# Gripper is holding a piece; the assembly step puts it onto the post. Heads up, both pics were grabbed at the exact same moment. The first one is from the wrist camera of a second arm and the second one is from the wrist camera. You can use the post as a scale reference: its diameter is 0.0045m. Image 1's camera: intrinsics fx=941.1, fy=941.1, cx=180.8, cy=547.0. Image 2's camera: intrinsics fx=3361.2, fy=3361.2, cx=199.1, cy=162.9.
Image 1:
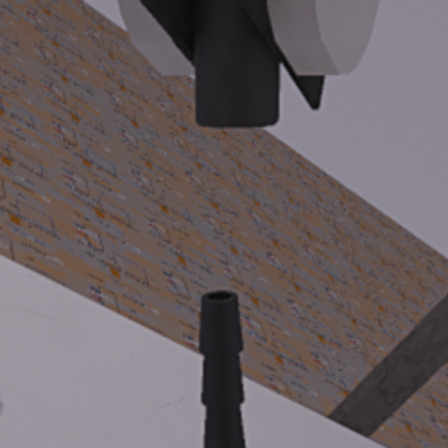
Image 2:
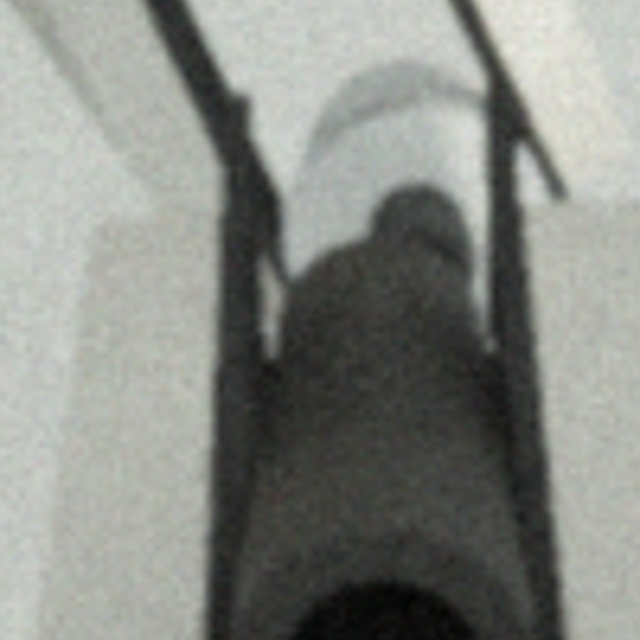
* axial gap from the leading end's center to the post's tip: 15.1 mm
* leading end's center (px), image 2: [379, 338]
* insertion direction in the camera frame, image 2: [0.05, -0.05, 1.00]
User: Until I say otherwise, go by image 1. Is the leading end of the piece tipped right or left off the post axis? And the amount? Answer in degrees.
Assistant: left, 2°
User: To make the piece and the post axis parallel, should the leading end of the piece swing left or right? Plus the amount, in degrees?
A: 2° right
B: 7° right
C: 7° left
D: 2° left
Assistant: A
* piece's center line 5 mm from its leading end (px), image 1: [237, 60]
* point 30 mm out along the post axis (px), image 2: [436, 356]
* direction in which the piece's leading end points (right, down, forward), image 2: [0.05, -0.15, 0.99]
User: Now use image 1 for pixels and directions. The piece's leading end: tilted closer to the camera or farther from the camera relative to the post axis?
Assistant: closer
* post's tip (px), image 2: [423, 272]
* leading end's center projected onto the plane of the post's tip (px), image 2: [379, 298]
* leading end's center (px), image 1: [236, 125]
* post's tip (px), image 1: [219, 296]
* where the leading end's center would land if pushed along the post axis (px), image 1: [240, 294]
